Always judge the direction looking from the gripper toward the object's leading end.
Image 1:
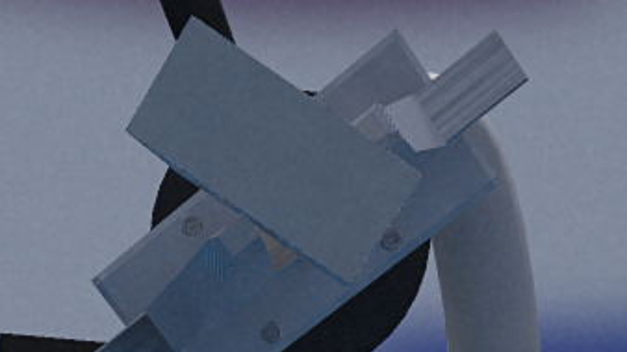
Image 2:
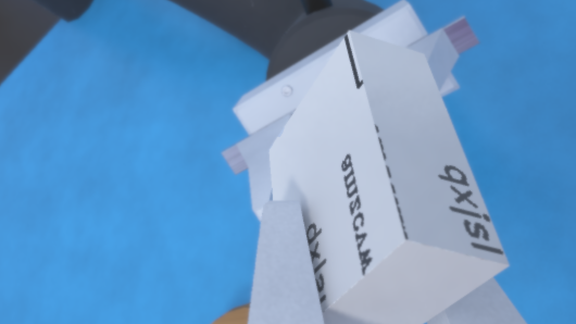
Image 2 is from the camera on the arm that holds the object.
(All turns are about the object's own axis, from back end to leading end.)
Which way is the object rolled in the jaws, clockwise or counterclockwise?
Clockwise
